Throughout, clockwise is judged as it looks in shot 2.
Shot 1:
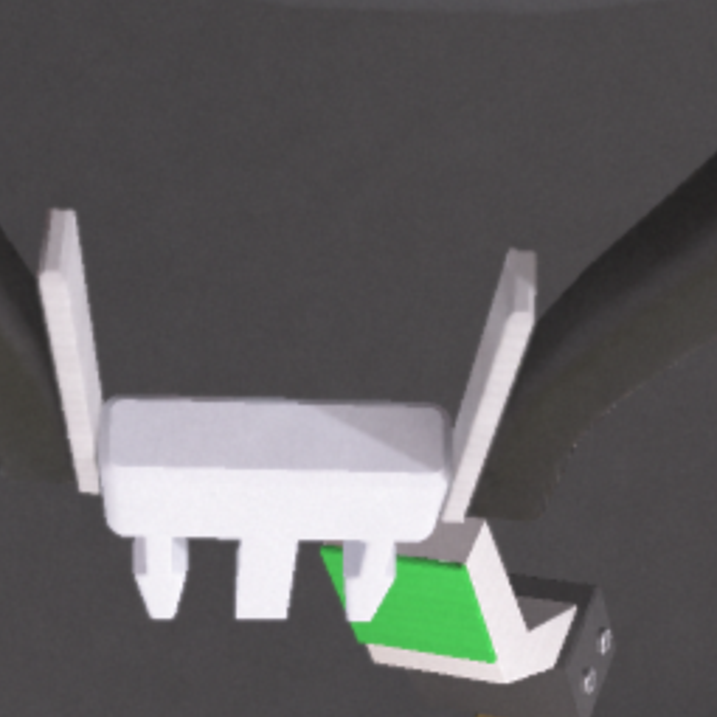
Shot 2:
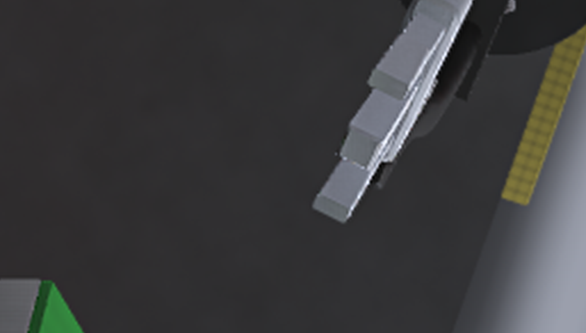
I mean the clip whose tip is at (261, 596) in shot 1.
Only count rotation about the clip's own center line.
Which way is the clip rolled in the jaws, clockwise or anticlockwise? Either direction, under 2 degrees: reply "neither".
clockwise
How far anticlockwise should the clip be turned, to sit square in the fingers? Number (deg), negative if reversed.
3.9
